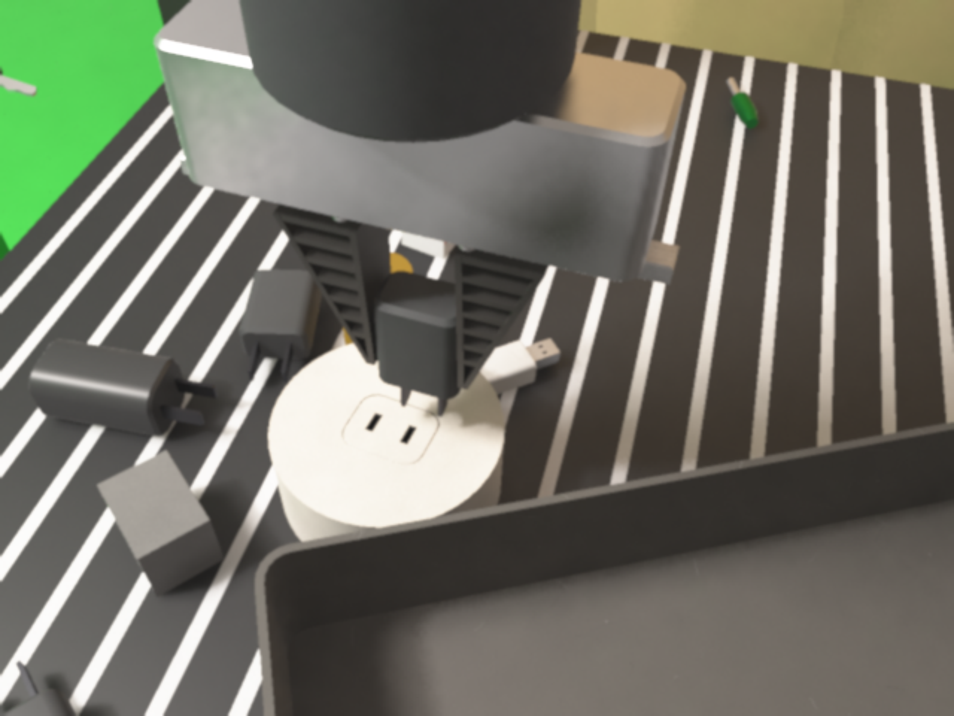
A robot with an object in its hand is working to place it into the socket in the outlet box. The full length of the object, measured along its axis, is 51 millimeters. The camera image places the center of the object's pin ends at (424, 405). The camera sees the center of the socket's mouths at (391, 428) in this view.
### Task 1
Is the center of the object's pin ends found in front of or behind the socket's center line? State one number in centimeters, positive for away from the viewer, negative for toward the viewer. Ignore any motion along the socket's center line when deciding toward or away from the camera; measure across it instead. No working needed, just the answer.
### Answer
0.3

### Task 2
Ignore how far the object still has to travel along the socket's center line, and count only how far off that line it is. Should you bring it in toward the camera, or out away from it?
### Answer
In toward the camera

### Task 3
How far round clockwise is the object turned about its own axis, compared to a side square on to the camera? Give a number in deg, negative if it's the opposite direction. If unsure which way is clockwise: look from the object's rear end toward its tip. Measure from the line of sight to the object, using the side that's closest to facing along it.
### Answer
20

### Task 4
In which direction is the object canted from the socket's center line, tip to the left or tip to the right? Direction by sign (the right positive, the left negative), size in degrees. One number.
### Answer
-1

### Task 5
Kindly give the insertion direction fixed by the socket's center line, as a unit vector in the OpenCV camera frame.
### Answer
[-0.02, 0.66, 0.75]

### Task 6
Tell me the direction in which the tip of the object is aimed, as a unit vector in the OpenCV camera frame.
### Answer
[-0.04, 0.67, 0.75]

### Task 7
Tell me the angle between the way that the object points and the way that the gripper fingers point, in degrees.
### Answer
1

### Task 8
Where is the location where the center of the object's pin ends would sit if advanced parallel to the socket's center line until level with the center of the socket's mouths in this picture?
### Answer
(425, 419)
